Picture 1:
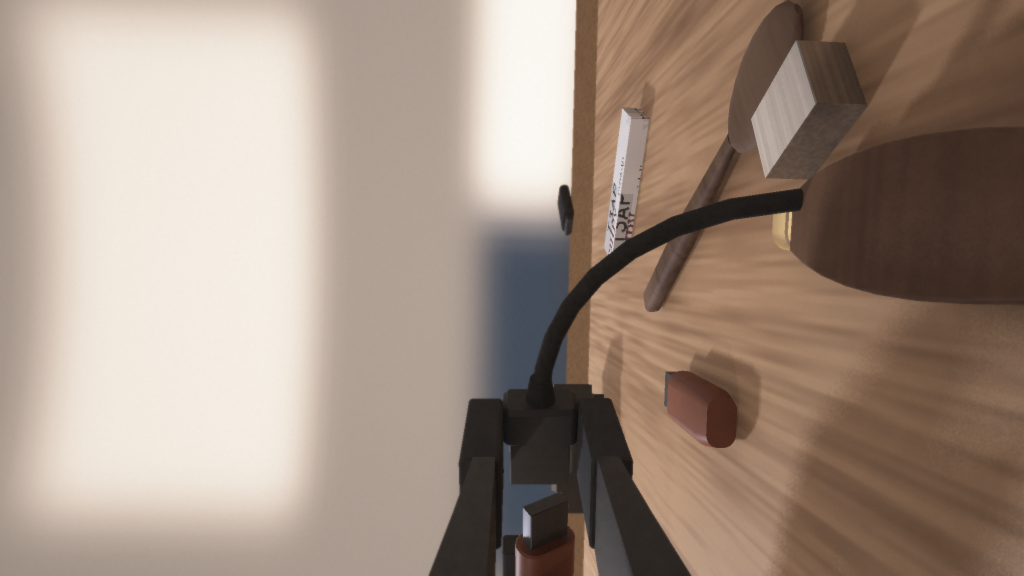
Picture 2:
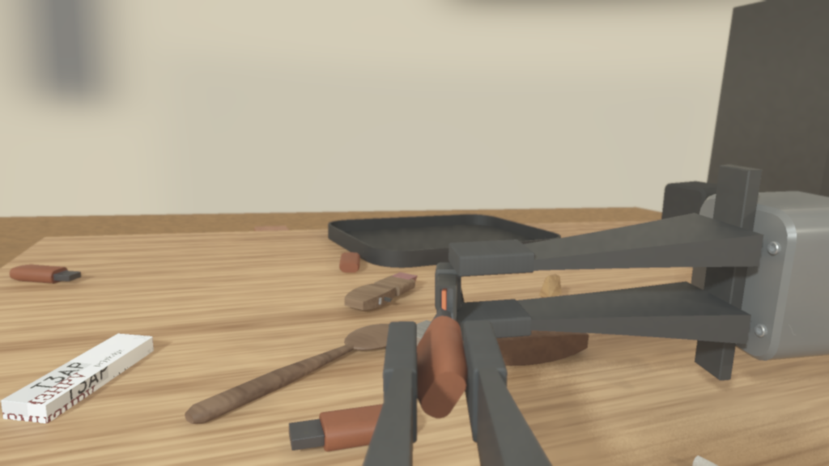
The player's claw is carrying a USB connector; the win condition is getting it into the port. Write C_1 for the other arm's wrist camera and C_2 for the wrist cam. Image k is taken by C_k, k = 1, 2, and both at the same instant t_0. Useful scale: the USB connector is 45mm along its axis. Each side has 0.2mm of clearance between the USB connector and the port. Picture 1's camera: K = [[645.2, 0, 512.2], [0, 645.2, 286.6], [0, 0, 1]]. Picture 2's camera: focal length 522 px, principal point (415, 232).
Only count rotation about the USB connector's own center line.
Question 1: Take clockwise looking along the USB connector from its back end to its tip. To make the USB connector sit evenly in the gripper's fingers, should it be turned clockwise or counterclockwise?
counterclockwise
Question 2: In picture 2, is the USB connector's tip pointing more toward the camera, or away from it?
away
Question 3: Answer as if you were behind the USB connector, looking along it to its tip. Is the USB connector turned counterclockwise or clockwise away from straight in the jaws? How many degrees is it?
clockwise, 30°
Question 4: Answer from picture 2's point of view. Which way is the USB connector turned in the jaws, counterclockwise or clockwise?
clockwise
